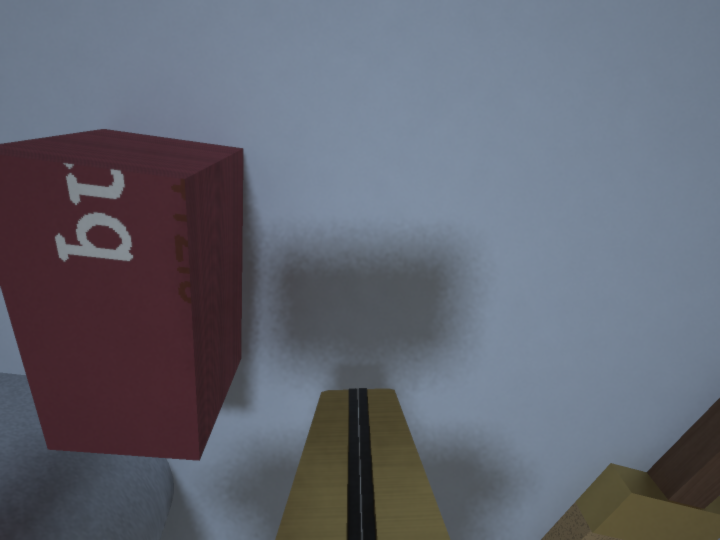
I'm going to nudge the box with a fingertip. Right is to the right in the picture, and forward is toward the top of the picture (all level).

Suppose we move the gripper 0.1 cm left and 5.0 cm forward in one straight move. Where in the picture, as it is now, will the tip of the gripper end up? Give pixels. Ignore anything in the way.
(350, 208)

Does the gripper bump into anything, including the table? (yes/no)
no
